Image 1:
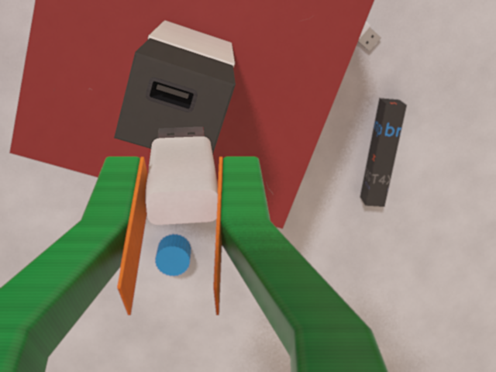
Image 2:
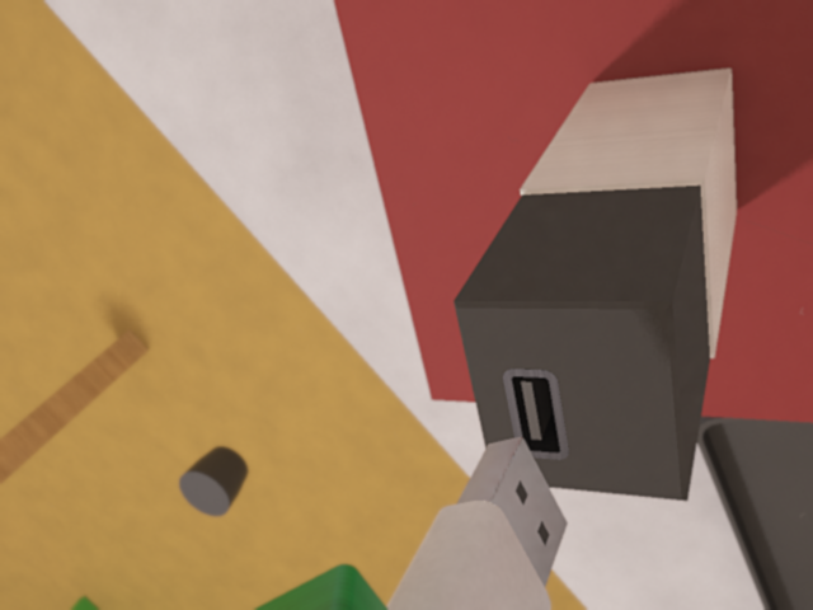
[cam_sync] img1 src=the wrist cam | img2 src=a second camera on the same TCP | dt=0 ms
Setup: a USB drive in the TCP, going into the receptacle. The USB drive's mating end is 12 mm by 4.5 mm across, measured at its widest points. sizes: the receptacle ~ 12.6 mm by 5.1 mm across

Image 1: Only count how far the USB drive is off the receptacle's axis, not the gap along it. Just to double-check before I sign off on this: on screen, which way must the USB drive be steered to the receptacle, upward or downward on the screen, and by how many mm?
Upward, 6.5 mm

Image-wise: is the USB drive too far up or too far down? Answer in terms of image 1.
Too far down

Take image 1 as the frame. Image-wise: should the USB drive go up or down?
Up

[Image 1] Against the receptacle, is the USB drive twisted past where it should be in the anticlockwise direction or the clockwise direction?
anticlockwise

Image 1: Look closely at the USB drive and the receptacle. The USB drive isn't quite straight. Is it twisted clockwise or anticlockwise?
anticlockwise

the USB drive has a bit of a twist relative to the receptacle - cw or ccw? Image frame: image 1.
ccw

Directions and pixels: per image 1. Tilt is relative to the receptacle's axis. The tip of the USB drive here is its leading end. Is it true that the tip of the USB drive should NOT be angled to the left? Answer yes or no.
yes

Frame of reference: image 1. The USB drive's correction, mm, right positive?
-3.9 mm

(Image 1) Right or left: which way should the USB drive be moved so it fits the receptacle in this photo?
left

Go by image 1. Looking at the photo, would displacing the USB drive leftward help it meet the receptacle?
Yes
